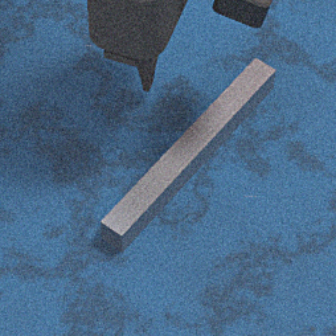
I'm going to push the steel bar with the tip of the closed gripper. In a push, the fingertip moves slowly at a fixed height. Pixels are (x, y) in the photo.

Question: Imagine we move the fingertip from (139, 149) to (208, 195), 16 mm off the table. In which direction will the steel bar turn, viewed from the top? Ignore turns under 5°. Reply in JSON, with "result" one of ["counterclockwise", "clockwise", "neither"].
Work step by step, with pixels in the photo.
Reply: In the photo, it goes mostly right.
The center of mass is at (191, 151). Projected to the push's height, it's at (191, 146).
The push's line passes below the center of mass.
Pushing right, below the center of mass, turns it counterclockwise.
Answer: {"result": "counterclockwise"}
